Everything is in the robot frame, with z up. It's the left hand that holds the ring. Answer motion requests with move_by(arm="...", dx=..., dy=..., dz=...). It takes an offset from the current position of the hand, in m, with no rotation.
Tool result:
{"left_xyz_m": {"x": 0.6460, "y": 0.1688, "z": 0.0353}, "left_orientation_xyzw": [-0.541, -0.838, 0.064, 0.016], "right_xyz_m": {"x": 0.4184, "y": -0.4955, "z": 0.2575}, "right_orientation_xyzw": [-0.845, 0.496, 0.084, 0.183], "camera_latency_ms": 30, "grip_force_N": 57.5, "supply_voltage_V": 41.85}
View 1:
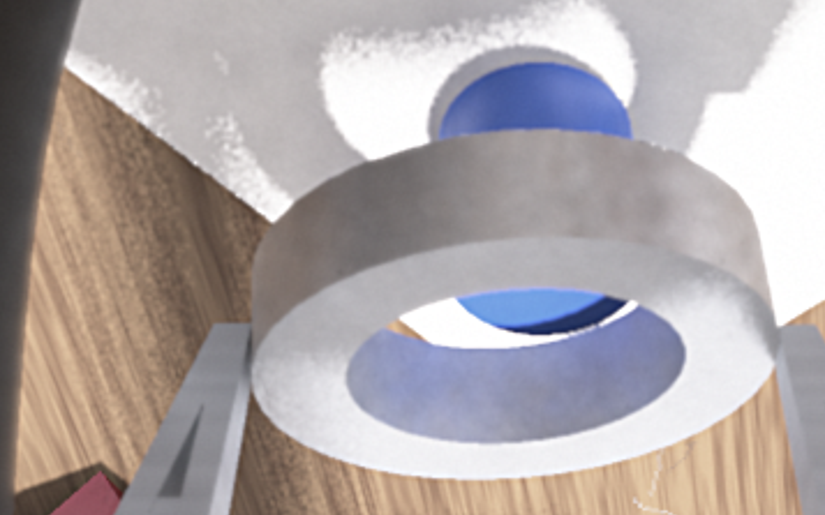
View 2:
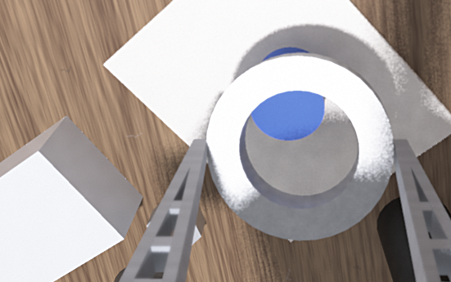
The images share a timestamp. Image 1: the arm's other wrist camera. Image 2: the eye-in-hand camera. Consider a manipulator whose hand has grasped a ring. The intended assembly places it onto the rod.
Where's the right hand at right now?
{"x": 0.4184, "y": -0.4955, "z": 0.2575}

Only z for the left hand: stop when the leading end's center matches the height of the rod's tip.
move_by(arm="left", dx=0.0000, dy=0.0000, dz=-0.0070)

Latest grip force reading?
57.5 N
